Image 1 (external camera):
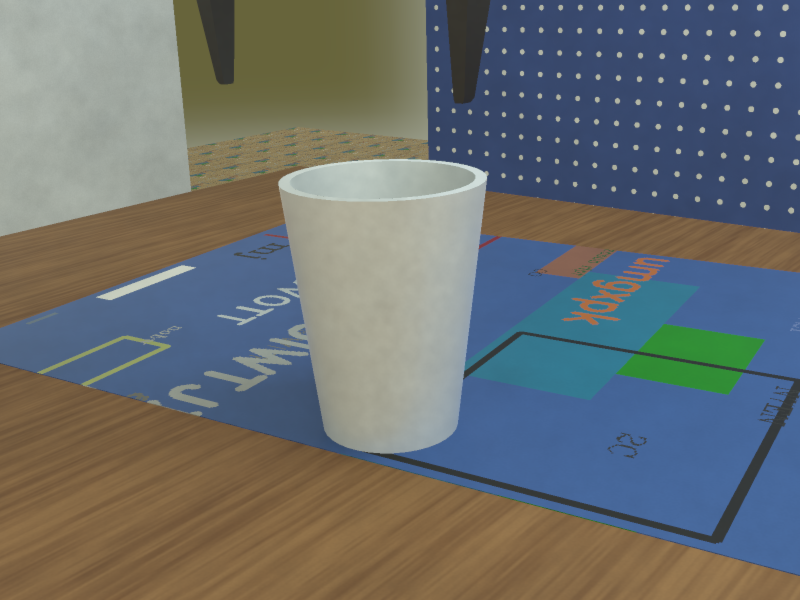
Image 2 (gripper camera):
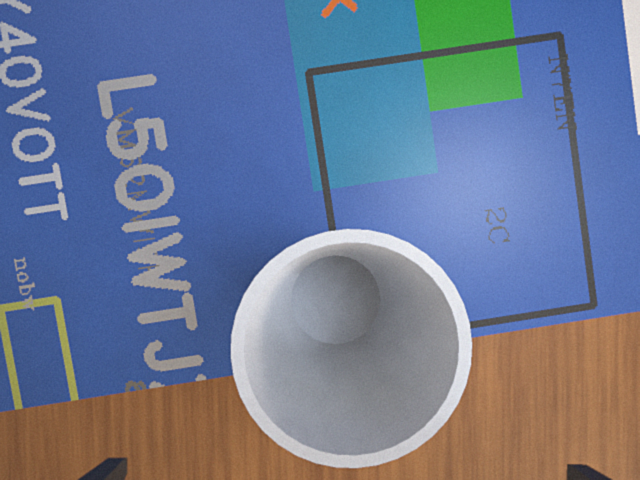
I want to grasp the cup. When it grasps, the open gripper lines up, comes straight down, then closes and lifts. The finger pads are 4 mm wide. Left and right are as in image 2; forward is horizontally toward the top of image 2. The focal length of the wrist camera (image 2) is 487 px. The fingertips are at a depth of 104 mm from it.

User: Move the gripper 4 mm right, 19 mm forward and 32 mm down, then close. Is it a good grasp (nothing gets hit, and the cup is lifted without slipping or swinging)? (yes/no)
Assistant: yes

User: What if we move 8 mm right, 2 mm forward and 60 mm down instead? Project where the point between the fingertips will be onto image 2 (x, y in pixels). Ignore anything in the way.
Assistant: (357, 371)
